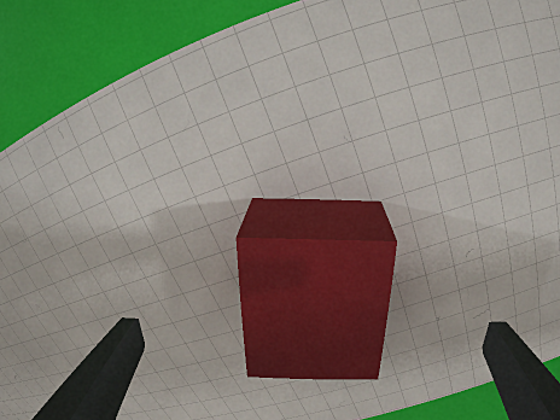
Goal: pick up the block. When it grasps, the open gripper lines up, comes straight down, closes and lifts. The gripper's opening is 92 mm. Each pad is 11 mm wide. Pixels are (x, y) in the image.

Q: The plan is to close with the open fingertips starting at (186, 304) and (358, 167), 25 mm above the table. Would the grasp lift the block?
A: No.
